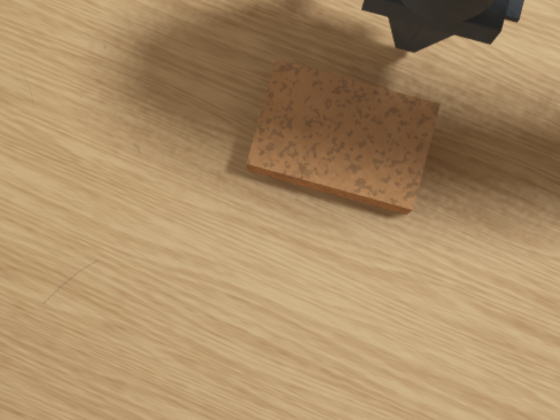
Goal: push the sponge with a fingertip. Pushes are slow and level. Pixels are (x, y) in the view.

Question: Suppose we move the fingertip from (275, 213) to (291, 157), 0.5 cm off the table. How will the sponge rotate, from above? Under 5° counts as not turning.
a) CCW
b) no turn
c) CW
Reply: c
